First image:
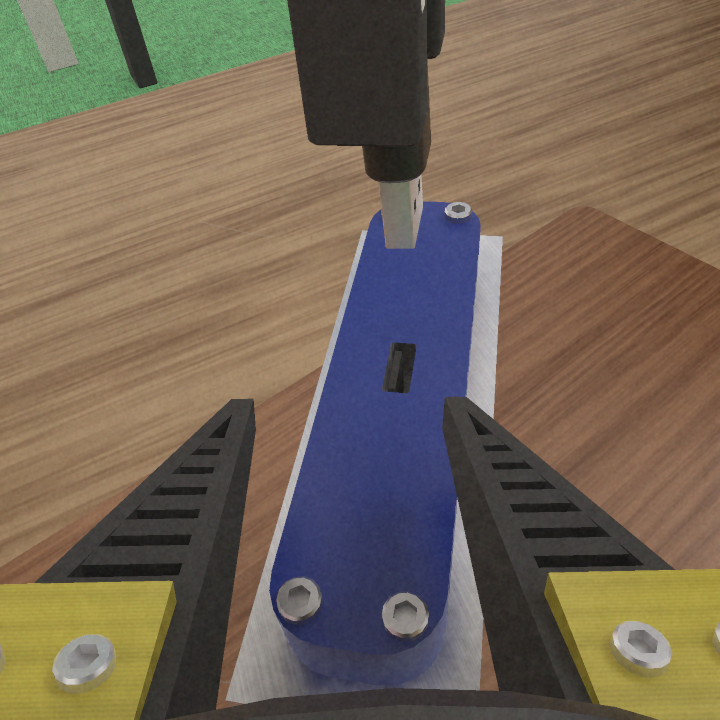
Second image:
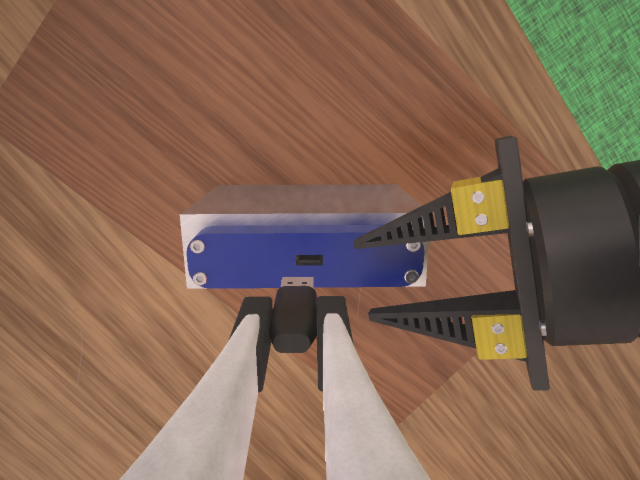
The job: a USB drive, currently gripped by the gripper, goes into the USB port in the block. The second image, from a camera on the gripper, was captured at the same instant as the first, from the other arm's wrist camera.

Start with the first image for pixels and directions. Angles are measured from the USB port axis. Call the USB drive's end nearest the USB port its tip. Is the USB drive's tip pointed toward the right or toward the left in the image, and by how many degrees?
Toward the right, 3°

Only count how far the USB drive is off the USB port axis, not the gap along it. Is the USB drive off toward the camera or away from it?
away

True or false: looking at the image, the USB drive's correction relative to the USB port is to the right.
False

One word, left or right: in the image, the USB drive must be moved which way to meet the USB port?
left
